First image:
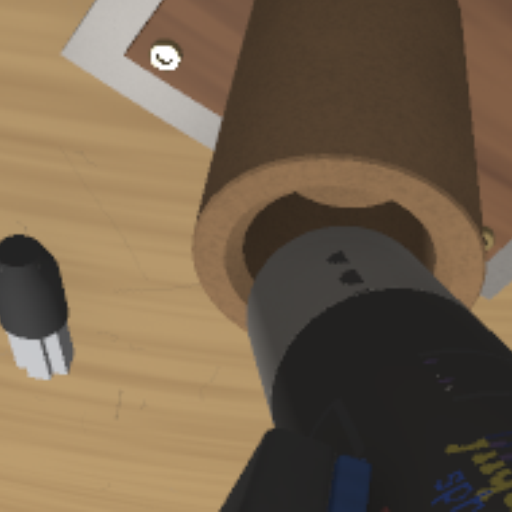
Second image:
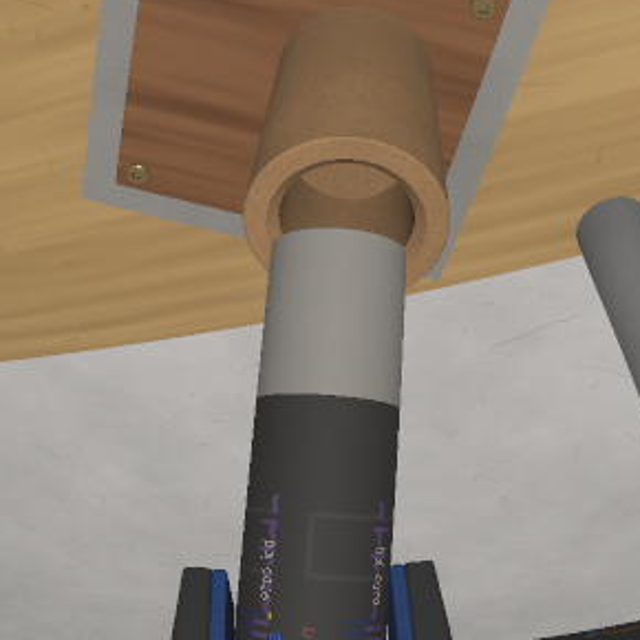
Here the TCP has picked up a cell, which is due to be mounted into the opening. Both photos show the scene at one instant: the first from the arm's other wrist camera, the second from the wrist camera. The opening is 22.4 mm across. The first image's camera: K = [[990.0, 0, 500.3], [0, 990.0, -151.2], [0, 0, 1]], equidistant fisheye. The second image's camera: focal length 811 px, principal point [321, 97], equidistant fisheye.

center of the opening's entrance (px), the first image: [338, 270]
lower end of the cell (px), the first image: [341, 315]
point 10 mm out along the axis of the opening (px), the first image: [334, 334]
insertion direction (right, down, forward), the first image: [-0.08, -0.35, 0.93]
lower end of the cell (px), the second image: [339, 249]
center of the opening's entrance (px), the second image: [346, 227]
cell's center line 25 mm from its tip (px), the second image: [327, 408]
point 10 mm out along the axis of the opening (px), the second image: [343, 266]
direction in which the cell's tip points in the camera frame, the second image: [0.07, -0.86, 0.50]
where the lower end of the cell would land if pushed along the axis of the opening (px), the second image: [340, 224]
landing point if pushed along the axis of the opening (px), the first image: [344, 274]
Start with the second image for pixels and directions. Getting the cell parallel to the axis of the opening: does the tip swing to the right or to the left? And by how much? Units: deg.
0 degrees
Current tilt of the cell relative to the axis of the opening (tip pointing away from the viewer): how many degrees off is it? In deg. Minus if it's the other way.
-32
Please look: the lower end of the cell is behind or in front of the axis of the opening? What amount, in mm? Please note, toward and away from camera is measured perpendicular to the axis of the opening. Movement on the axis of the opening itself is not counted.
in front, 0.4 mm
